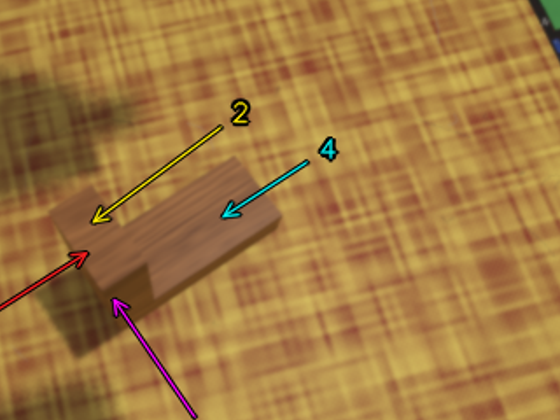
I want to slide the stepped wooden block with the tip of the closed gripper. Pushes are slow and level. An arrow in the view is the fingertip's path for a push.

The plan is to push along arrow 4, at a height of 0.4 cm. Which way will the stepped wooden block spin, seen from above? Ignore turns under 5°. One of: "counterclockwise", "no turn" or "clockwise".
no turn
